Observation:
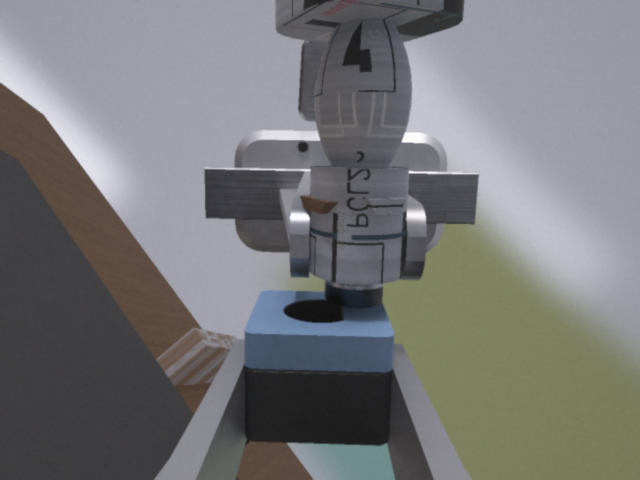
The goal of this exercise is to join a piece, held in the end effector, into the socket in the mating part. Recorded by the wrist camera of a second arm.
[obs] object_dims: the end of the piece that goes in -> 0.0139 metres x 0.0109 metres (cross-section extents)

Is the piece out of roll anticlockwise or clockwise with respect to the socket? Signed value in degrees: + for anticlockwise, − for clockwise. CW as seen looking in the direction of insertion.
26
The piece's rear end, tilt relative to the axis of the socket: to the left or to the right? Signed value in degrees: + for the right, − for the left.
0
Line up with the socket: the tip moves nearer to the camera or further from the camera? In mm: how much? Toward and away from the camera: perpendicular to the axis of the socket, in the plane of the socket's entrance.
2.8 mm nearer
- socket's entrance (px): (319, 310)
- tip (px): (354, 298)
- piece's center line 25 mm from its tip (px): (358, 190)
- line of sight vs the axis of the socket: 71 degrees
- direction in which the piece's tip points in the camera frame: [-0.02, 0.98, 0.18]
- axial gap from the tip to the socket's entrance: 2.2 mm
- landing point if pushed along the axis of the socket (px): (354, 307)
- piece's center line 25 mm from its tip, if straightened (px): (358, 190)
